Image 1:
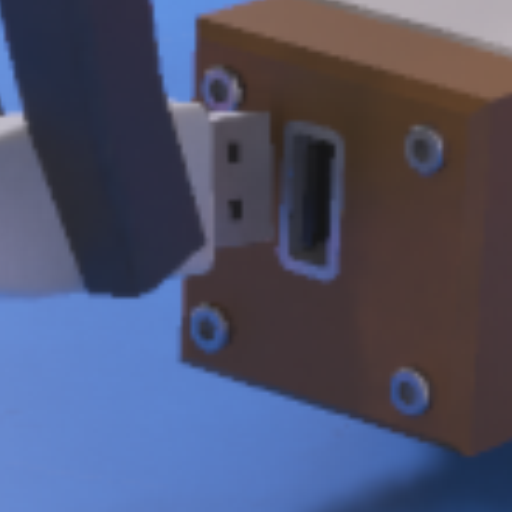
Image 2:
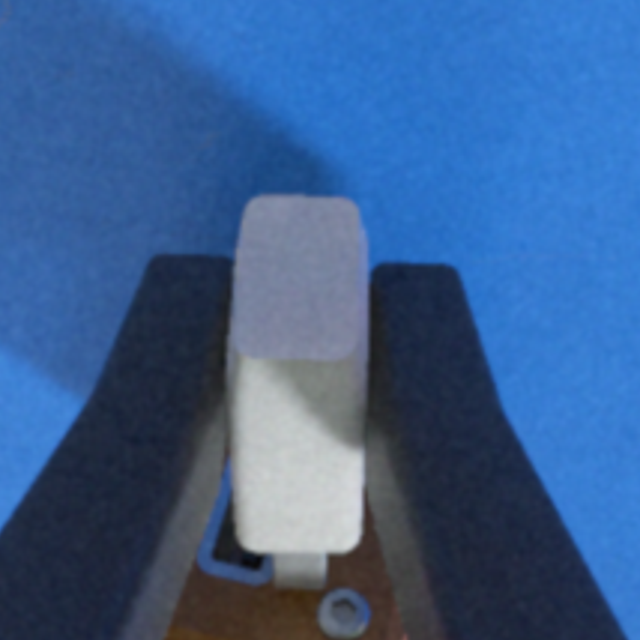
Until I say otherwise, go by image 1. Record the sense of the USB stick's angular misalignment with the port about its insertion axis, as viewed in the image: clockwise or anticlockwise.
anticlockwise
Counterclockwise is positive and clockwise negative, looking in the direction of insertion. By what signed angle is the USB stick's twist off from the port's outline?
+12°
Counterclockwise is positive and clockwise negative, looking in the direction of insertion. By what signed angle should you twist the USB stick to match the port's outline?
-12°
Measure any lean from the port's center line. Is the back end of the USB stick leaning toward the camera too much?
Yes
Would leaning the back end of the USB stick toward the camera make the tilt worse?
Yes
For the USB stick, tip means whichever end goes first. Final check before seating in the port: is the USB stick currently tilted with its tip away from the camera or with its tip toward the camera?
It is tilted with its tip 4° away from the camera.
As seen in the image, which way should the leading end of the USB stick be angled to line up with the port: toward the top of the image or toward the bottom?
top
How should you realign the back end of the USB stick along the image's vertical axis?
Tilt it down
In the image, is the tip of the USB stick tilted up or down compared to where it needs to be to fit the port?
down
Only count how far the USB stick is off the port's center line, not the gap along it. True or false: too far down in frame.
False
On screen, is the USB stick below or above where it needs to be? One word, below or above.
above
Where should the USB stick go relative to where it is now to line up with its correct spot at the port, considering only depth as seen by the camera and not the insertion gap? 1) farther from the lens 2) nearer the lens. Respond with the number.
2
